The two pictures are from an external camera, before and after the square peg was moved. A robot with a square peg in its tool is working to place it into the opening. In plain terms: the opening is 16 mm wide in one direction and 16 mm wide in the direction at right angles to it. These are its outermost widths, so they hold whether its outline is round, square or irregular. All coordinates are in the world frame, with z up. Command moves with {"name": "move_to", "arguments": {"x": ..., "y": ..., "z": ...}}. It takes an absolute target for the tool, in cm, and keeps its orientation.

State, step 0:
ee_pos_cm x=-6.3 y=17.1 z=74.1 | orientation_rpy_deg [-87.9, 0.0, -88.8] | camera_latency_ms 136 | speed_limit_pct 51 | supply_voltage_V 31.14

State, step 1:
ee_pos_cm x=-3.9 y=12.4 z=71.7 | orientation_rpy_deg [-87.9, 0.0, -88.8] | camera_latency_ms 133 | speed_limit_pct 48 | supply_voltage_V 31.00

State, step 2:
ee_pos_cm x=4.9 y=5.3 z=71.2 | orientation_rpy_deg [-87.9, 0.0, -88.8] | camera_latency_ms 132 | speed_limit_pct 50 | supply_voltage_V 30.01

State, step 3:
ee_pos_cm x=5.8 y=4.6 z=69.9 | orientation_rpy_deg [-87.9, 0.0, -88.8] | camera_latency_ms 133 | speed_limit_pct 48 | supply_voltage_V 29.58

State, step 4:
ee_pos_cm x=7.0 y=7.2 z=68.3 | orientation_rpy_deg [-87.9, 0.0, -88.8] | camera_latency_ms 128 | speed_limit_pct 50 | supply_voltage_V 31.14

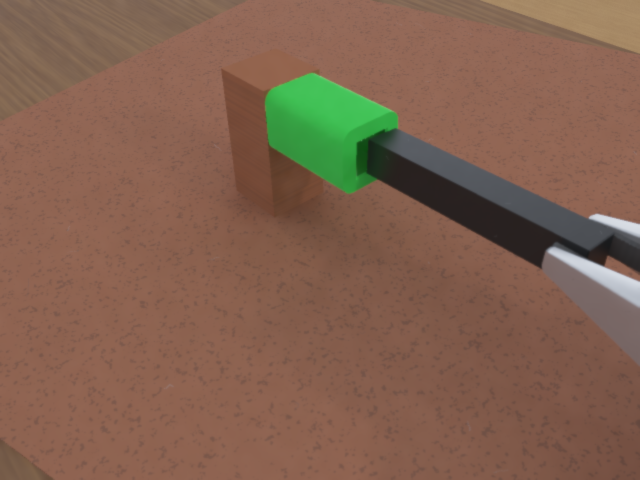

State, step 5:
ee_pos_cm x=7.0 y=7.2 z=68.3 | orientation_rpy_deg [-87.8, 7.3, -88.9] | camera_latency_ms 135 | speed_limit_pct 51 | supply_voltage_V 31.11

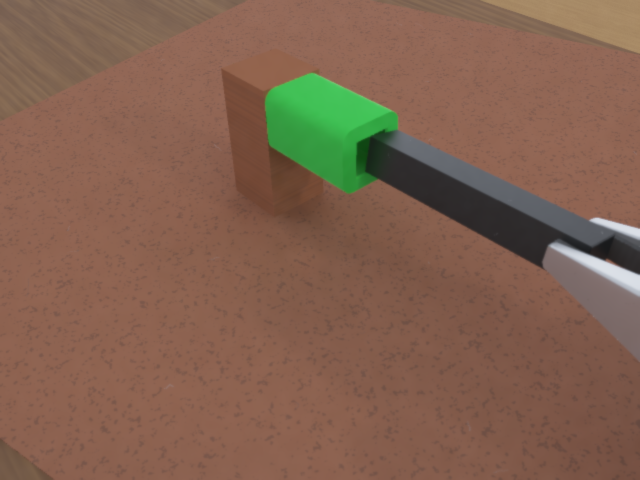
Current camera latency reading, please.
135 ms
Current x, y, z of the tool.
x=7.0 y=7.2 z=68.3
